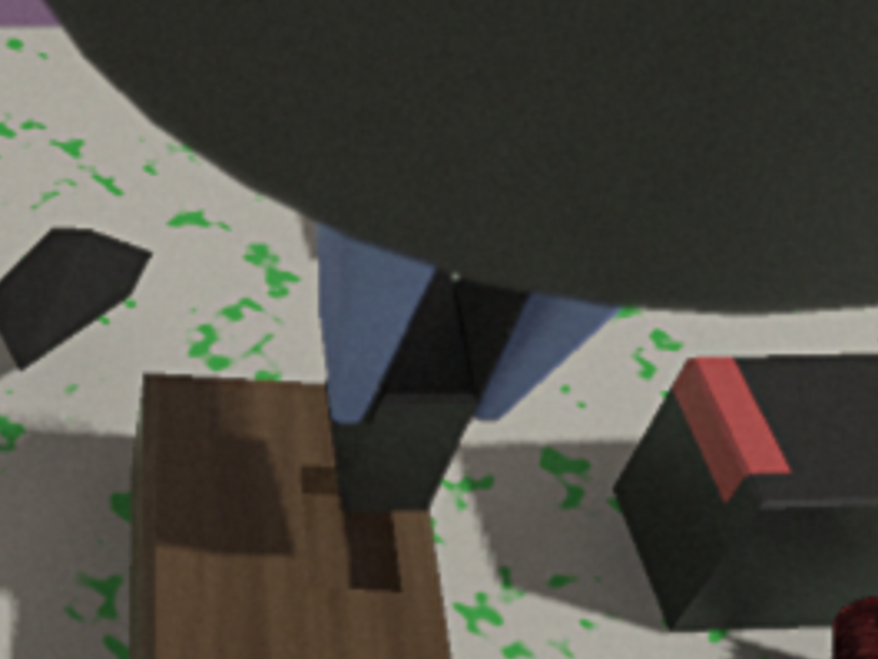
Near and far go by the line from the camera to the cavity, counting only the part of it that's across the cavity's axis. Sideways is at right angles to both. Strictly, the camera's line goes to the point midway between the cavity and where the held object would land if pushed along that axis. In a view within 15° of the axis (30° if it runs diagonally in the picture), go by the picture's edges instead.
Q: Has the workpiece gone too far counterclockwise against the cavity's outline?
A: Yes
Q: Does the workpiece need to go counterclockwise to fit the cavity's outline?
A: No
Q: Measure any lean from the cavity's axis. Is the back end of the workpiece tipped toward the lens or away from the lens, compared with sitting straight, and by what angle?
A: Toward the lens, 6.8°
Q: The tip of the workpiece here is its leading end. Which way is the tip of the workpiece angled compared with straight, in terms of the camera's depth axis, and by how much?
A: Away from the camera, 6.8°
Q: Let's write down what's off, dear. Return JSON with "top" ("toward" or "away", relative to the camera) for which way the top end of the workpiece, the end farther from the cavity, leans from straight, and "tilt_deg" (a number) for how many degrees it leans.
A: {"top": "toward", "tilt_deg": 6.8}
